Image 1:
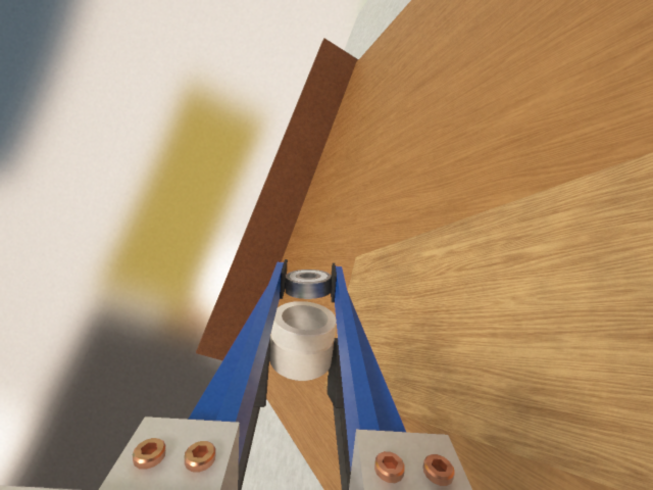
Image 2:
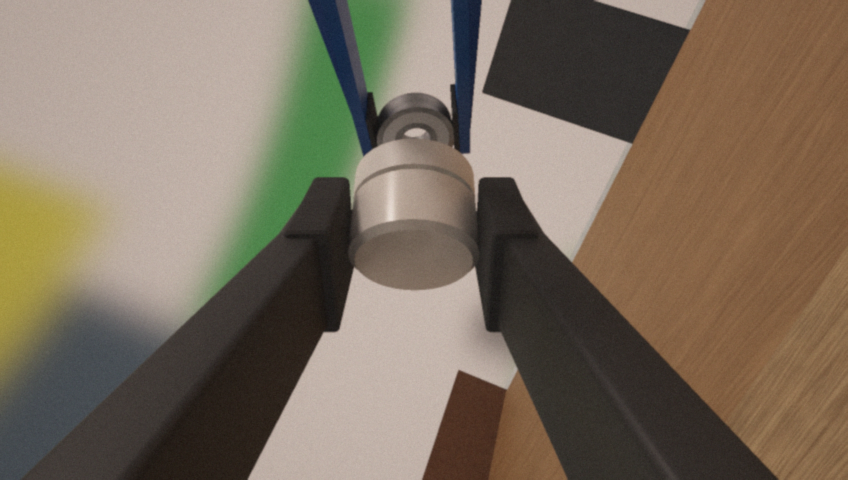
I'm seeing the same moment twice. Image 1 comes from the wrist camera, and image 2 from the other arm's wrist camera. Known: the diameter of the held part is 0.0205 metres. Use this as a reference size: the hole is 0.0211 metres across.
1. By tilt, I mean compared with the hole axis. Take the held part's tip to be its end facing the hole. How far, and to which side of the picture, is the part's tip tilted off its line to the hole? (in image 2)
5° to the right
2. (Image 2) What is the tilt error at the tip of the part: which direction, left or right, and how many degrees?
Right, 5°
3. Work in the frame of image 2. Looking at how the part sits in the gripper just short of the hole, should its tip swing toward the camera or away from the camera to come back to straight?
Its tip should swing 8° away from the camera.
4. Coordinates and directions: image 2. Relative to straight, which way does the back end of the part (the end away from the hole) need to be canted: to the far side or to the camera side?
Camera side
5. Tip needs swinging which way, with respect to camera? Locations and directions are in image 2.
Away from the camera.
